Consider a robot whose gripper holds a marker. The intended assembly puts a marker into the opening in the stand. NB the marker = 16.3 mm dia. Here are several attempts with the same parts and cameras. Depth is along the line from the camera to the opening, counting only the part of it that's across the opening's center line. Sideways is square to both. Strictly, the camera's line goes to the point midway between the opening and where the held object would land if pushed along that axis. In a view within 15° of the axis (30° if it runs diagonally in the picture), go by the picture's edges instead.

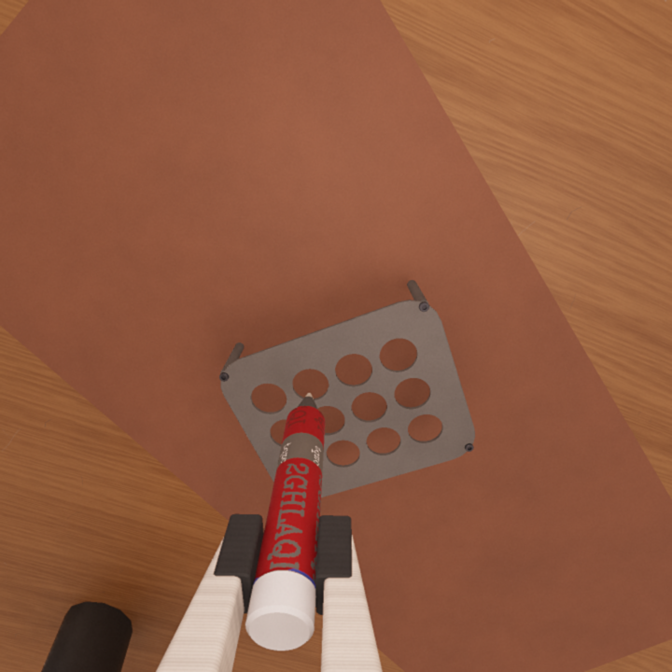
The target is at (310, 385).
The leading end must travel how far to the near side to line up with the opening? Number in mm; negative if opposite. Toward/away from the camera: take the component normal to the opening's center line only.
0.0

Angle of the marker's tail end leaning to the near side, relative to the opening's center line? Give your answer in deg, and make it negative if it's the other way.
0.0

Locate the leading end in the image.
(309, 394)

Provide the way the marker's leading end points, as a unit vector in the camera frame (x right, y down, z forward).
[0.01, -0.40, 0.92]

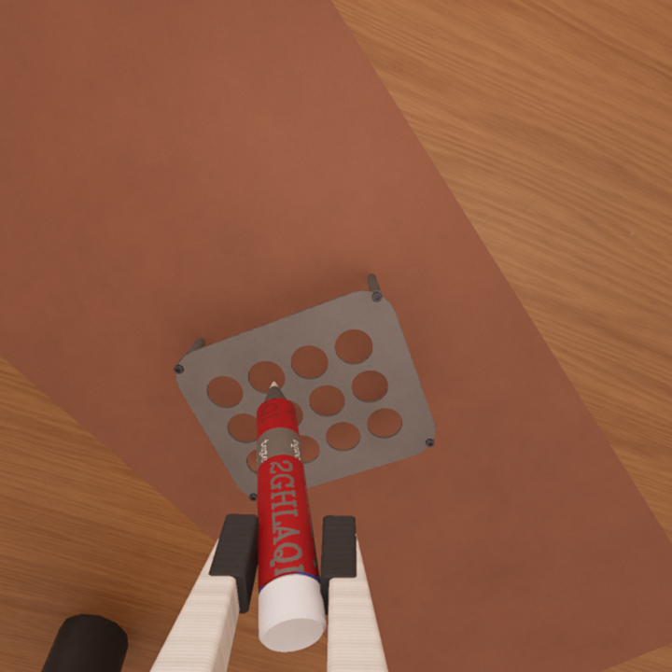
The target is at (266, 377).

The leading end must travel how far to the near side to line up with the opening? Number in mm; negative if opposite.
-3.6

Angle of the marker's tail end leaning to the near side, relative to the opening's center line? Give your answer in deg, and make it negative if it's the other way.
-3.2

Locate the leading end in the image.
(273, 383)

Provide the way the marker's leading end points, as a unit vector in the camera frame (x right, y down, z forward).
[-0.17, -0.47, 0.86]

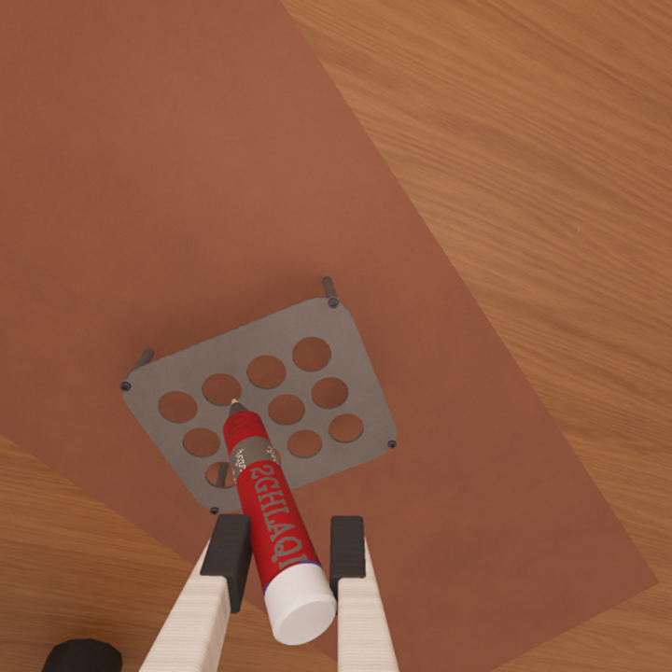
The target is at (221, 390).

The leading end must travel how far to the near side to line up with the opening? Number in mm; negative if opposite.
+1.3

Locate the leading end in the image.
(234, 400)

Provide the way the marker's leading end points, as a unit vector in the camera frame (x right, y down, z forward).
[-0.37, -0.38, 0.85]

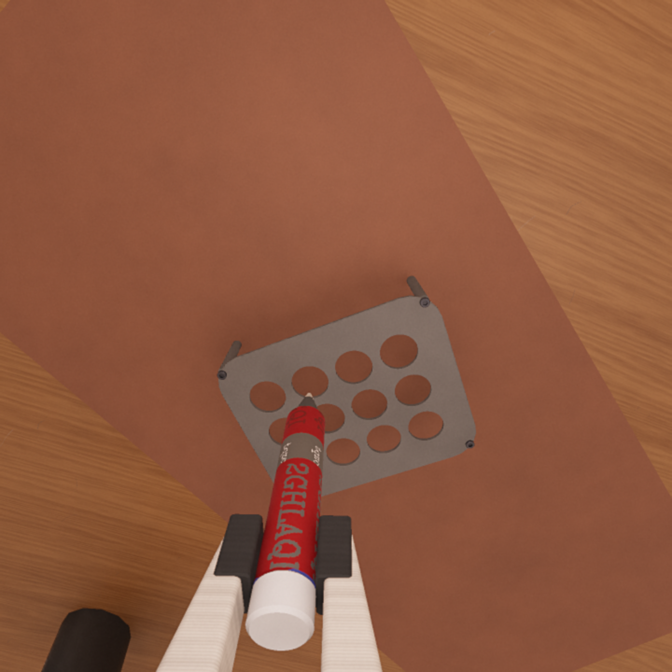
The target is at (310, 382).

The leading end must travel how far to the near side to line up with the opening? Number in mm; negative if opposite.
+2.4

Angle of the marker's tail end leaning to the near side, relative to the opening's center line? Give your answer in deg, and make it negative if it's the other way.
-0.1

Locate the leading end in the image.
(309, 394)

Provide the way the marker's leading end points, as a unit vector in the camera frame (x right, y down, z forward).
[0.01, -0.40, 0.92]

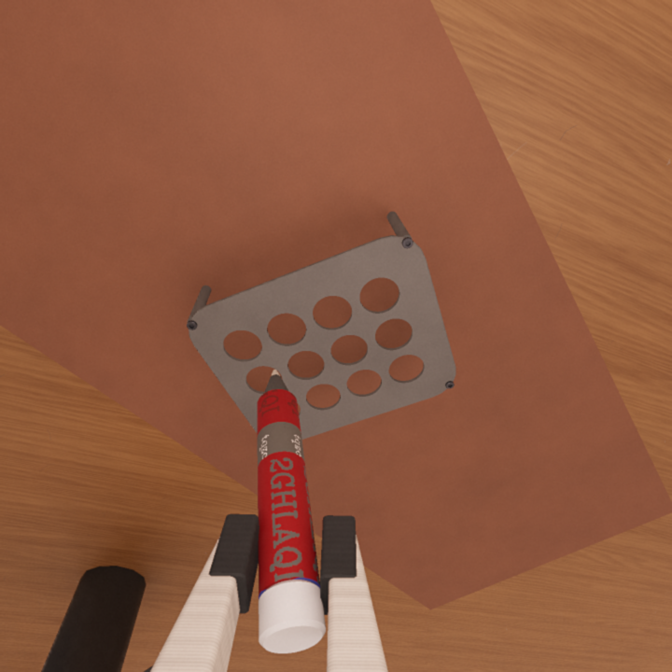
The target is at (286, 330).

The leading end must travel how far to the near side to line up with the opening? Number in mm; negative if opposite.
+14.6

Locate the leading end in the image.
(275, 371)

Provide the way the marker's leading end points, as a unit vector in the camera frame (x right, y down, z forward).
[-0.16, -0.55, 0.82]

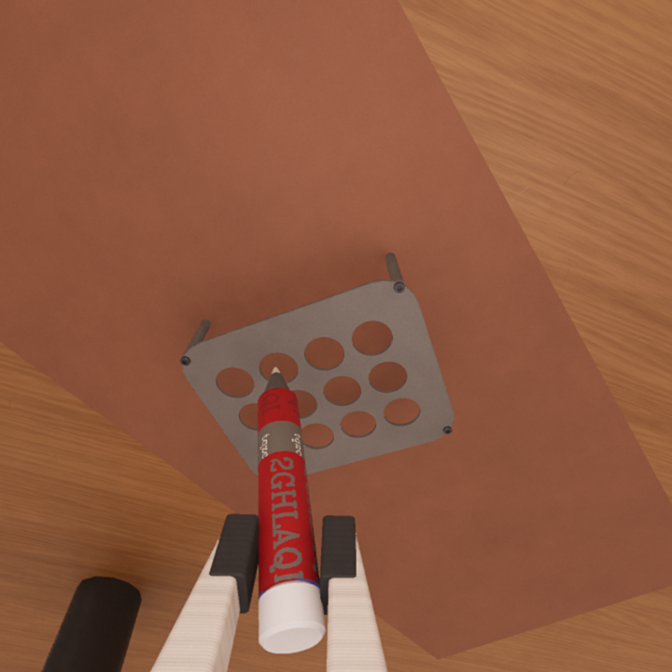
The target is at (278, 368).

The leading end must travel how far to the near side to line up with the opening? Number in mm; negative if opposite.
-1.3

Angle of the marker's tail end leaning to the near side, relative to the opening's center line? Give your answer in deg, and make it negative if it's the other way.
-1.5

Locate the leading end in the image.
(275, 368)

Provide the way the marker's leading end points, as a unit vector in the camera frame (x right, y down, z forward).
[-0.16, -0.56, 0.81]

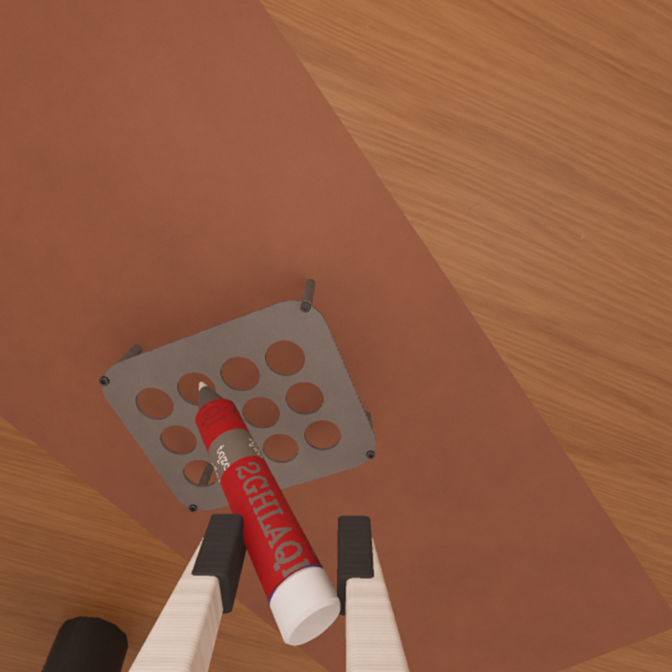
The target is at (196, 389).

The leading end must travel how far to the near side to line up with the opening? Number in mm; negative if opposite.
-11.3

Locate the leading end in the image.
(201, 383)

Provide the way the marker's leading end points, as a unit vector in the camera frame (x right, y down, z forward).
[-0.50, -0.49, 0.71]

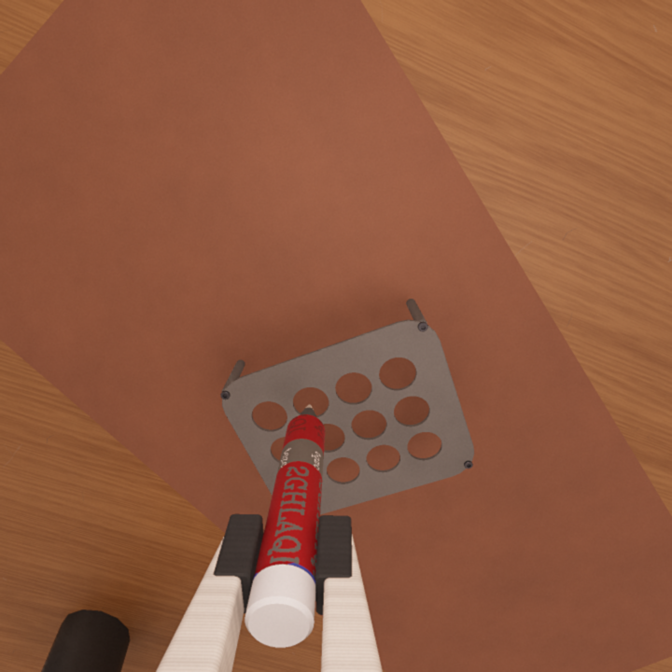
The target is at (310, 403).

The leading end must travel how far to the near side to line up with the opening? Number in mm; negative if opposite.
-2.7

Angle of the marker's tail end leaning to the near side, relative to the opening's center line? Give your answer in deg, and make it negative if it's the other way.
+3.5

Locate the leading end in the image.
(309, 406)

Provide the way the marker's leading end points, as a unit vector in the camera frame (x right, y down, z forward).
[0.01, -0.33, 0.94]
